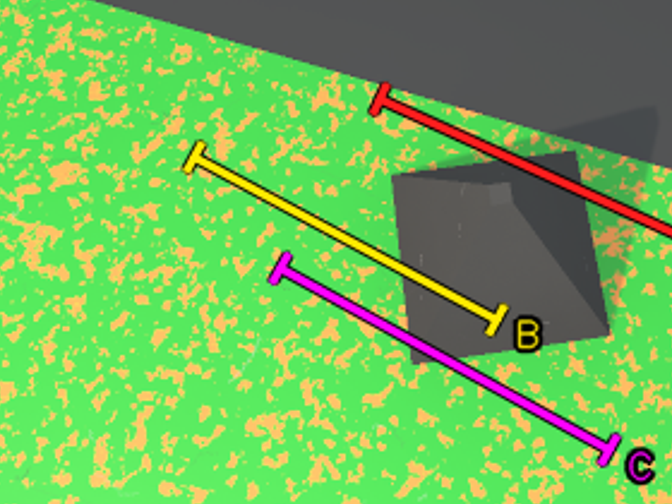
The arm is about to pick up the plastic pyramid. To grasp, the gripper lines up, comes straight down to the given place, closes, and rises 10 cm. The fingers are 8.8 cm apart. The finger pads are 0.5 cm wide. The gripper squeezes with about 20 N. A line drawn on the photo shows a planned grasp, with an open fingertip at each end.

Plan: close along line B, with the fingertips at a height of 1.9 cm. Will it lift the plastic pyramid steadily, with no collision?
No.
